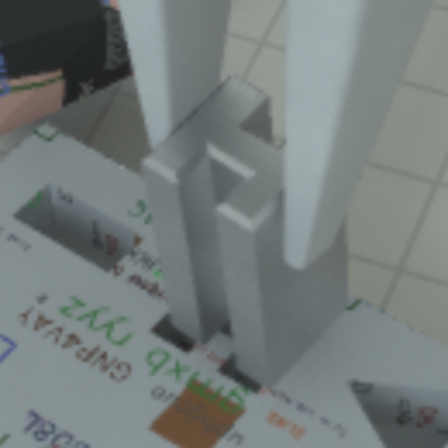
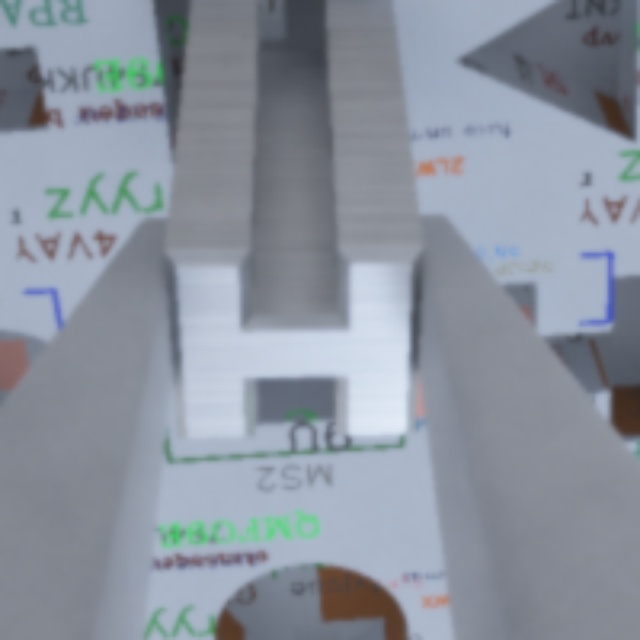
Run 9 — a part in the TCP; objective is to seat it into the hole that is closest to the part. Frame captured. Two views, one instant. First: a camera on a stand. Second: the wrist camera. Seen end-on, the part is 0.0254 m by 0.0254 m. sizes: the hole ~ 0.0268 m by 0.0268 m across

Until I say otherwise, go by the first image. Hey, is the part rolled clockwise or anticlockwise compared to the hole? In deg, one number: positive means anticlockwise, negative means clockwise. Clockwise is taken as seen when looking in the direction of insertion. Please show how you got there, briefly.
Across its leading end, its midline runs from (217, 290) to (305, 347)
Matched to the hole, that would run from (215, 292) to (307, 345)
So it's rolled about 3° clockwise
So: -3
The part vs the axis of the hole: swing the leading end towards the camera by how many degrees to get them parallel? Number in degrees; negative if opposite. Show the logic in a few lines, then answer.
Leading end at (261, 318)
50 mm back along its center line: (243, 159)
If it were straight, that would be at (263, 140)
The difference has a component of 17.7 px nearer to the camera
At about 4.07 px/mm, that's 17.7 / 4.07 = 4.3 mm
Its rear end leans asin(4.3 / 50) = 5° that way, so its leading end points further from the camera
So: 5
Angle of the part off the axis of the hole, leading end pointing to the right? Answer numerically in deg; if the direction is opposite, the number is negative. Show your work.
Leading end at (261, 318)
50 mm back along its center line: (243, 159)
If it were straight, that would be at (263, 140)
The difference has a component of 20.1 px to the left
At about 5.64 px/mm, that's 20.1 / 5.64 = 3.6 mm
Its rear end leans asin(3.6 / 50) = 4° that way, so its leading end points to the right
So: 4
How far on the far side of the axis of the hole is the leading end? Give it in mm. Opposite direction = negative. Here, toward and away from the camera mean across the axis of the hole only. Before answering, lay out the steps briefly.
The first image: leading end at (261, 318), hole at (241, 320)
The second image: leading end at (292, 73), hole at (261, 74)
Let g be the gap along the axis, d the offset away from the first image's camera, and s the offset to the right in the first image
s ≈ 4.0 mm
In the first image it looks 0.4 mm out along the axis: 0.63 g + 0.78 d - 0.01 s = 0.4
In the second image it looks -0.2 mm out along the axis: 0.43 g - 0.67 d - 0.6 s = -0.2
Solving: g = 2.7 mm, d = -1.6 mm
So: -1.6
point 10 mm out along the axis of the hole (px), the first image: (241, 288)
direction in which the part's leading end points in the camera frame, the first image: [0.00, 0.48, 0.88]
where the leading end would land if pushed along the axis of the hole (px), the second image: (292, 65)
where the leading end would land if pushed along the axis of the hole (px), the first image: (261, 327)
